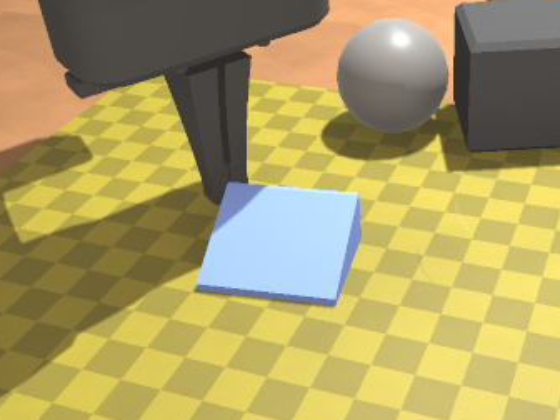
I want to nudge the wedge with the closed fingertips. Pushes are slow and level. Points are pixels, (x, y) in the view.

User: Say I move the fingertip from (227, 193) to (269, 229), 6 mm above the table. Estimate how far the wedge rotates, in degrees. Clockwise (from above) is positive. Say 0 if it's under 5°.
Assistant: -9
